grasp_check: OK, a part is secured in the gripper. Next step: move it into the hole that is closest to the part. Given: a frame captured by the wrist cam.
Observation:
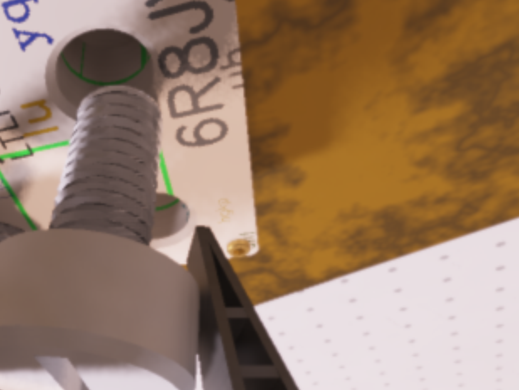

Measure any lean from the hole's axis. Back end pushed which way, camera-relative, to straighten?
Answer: Toward the camera.

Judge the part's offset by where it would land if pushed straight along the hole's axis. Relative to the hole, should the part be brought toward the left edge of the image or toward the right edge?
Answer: It should be brought toward the left edge.

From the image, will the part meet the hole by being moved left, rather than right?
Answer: Yes

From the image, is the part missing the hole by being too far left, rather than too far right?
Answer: No

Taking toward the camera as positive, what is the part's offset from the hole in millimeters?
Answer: -9 mm

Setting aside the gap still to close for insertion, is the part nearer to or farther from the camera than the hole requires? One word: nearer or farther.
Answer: farther

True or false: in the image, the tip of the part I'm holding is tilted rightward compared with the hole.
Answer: True
